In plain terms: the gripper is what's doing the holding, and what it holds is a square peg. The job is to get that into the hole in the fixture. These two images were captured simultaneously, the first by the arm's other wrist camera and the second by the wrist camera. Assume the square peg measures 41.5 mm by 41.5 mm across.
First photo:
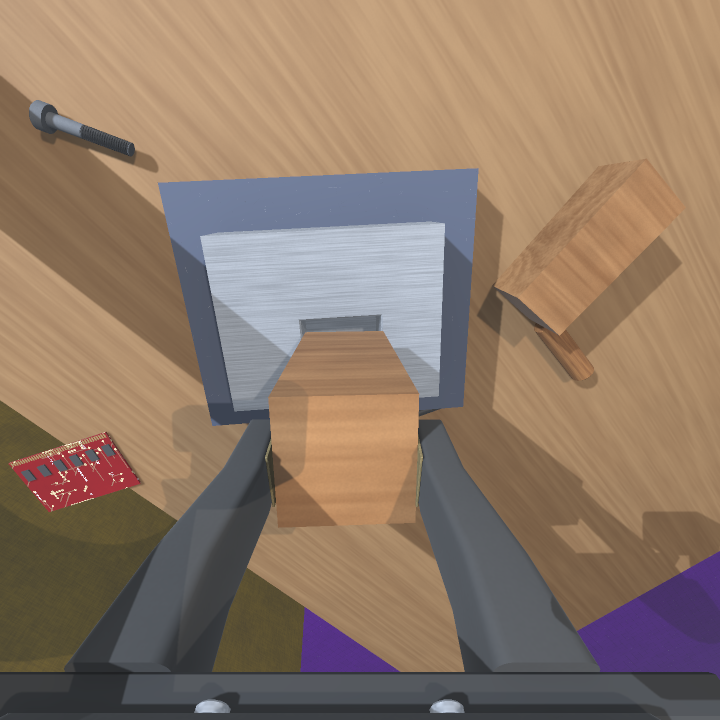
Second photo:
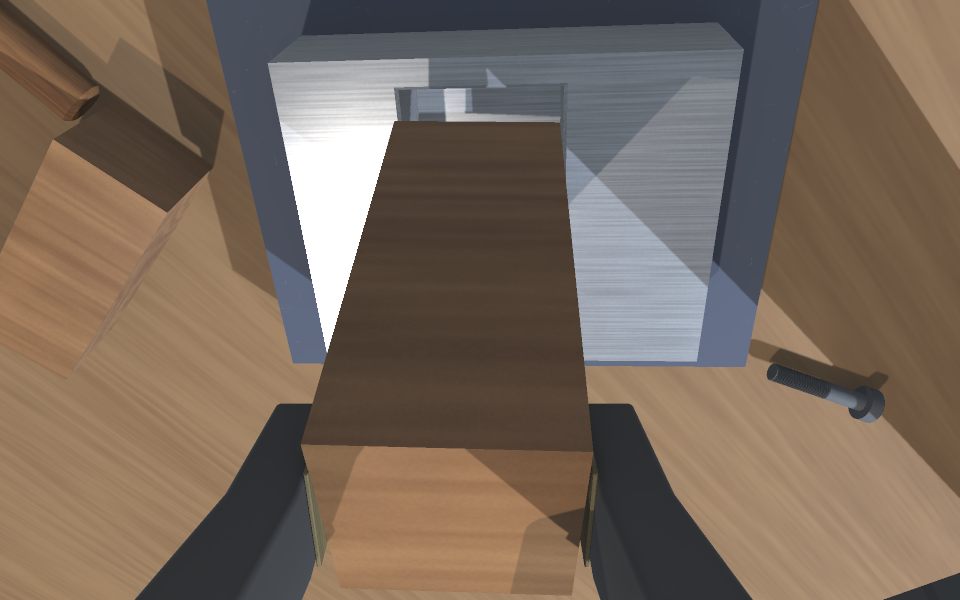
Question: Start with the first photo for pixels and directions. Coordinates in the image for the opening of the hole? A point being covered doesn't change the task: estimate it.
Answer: [343, 356]
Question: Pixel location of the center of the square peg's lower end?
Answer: [345, 369]
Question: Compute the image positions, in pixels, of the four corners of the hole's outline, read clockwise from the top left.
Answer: [300, 321], [380, 316], [382, 387], [308, 393]
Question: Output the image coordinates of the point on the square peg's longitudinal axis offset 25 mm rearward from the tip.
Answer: [345, 383]
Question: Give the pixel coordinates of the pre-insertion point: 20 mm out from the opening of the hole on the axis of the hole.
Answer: [344, 369]
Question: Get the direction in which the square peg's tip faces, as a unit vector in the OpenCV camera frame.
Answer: [-0.04, -0.25, 0.97]
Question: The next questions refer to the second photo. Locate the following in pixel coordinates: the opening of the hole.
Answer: [483, 167]
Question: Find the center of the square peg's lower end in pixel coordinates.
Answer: [477, 192]
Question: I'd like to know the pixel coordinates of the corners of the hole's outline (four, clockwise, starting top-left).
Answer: [397, 91], [564, 86], [561, 236], [413, 237]
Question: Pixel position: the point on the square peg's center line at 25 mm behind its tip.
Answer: [473, 247]
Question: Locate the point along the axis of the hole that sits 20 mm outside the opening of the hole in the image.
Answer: [478, 196]
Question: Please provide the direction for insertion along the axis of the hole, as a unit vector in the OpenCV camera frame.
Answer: [0.07, -0.54, 0.84]
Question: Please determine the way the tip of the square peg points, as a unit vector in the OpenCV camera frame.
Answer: [0.04, -0.65, 0.76]
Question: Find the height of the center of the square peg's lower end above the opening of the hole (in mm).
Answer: 19
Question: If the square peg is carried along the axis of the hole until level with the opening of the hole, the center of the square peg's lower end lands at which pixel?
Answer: [482, 165]
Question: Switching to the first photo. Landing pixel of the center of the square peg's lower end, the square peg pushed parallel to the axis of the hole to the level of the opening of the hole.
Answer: [344, 356]
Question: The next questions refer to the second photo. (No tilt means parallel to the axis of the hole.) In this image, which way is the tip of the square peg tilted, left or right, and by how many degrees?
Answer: Left, 3 degrees
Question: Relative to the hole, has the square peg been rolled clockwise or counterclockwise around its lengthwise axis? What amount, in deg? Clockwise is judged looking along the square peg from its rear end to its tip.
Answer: 2° clockwise
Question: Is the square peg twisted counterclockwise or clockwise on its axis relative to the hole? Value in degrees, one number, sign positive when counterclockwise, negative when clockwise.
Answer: -2
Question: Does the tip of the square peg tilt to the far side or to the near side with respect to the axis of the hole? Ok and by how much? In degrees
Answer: 7° to the near side
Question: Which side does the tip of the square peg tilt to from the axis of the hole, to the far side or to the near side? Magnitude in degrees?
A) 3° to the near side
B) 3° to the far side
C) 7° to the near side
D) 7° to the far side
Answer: C
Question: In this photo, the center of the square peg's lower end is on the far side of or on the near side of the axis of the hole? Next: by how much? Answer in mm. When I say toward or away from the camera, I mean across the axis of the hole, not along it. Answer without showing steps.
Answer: 0 mm
